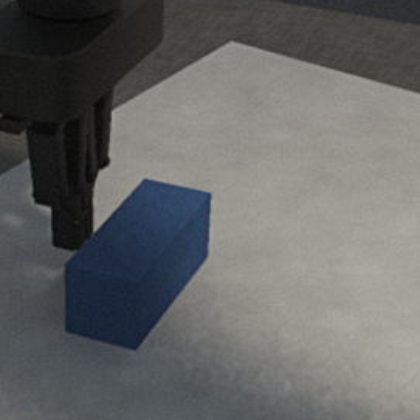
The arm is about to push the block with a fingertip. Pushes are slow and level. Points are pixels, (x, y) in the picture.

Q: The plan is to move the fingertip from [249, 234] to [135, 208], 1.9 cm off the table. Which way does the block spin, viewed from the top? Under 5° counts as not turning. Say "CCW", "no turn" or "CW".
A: CCW
